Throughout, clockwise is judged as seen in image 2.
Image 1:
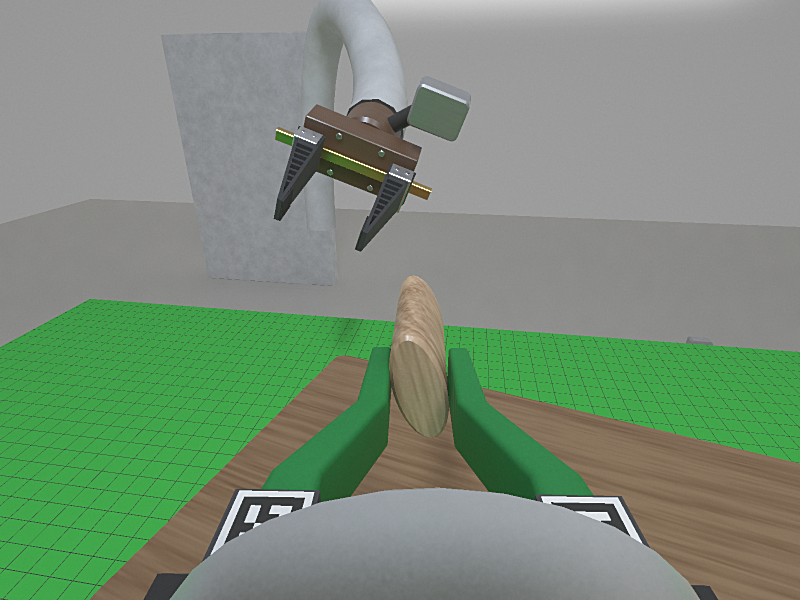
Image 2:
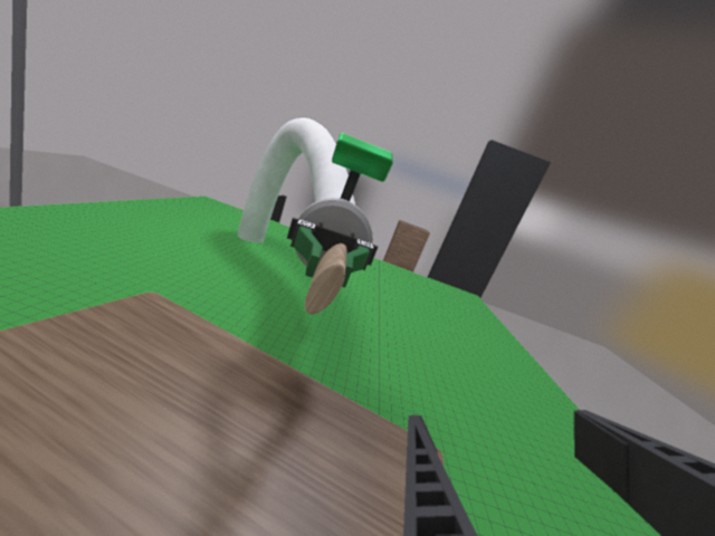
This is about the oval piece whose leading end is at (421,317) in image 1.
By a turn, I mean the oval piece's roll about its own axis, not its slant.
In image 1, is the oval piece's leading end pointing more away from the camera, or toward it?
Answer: Away
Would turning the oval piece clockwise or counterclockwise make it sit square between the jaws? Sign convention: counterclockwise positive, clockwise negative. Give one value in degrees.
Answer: +14
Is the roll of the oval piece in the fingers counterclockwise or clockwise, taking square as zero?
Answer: Clockwise
